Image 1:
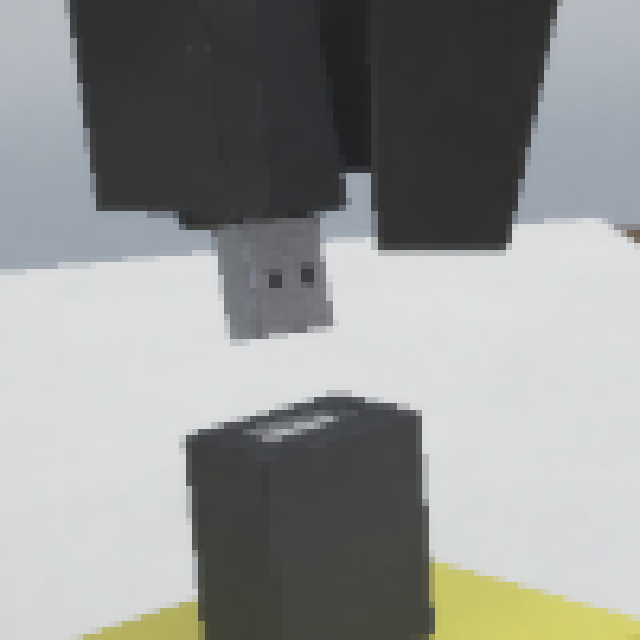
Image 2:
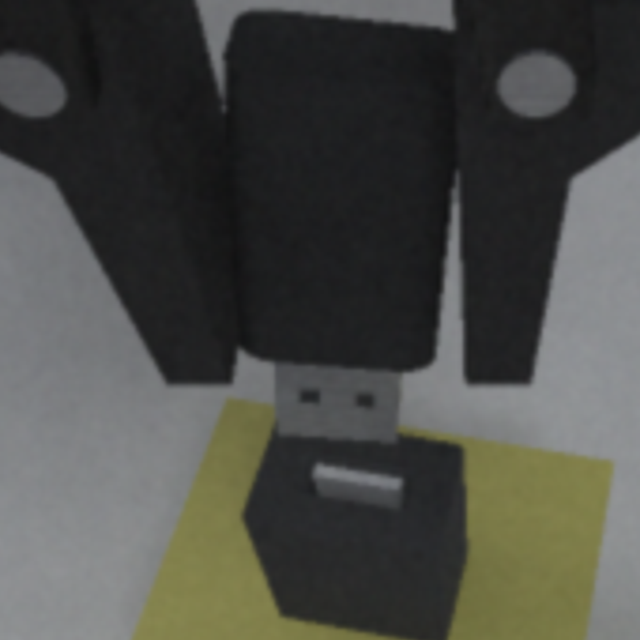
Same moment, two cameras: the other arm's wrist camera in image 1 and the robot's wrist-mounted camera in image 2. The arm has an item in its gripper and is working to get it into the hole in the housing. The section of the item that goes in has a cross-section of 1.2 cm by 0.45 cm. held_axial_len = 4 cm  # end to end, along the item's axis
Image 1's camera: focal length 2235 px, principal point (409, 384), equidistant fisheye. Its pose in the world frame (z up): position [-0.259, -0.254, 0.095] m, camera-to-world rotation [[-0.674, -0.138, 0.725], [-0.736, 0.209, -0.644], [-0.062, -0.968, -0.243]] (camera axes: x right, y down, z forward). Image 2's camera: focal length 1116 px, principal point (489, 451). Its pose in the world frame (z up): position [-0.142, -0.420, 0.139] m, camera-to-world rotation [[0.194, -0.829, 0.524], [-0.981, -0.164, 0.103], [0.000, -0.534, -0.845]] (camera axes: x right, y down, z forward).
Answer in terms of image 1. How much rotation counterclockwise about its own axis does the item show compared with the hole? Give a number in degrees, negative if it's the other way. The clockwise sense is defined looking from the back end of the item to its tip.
11

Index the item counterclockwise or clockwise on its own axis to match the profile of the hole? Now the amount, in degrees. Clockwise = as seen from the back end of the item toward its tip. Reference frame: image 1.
clockwise, 11°

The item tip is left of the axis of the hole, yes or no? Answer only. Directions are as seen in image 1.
yes

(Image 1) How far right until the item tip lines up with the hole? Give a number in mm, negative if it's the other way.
1.3

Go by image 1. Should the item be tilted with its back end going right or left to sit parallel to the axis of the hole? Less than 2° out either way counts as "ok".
right

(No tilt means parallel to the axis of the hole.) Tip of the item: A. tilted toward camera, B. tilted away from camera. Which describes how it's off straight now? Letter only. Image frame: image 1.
A
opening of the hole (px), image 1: (302, 422)
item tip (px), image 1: (283, 335)
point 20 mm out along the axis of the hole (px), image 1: (288, 232)
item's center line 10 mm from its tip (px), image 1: (268, 239)
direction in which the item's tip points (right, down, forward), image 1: [0.16, 0.99, 0.03]
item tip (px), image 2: (338, 424)
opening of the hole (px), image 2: (354, 480)
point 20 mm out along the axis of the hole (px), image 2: (332, 369)
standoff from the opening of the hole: 9.4 mm
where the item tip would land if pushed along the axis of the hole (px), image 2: (348, 472)
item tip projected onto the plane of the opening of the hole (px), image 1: (290, 423)
